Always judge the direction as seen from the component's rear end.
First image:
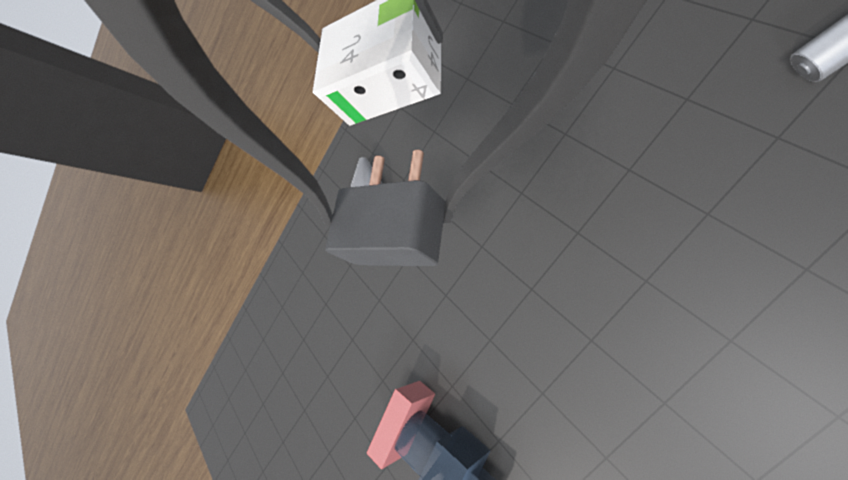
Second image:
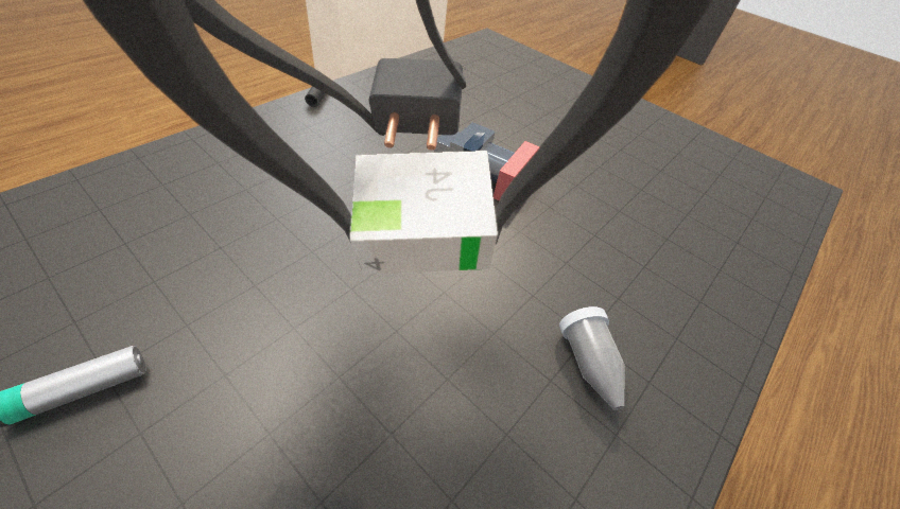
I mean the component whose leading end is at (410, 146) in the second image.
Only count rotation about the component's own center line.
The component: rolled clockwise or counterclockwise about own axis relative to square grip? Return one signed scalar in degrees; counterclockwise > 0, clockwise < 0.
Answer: 31.2
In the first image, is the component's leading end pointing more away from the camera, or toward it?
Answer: away
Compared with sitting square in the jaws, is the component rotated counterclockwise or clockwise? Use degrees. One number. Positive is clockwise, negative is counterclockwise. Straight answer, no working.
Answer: -31.2
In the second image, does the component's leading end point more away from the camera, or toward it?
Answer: toward
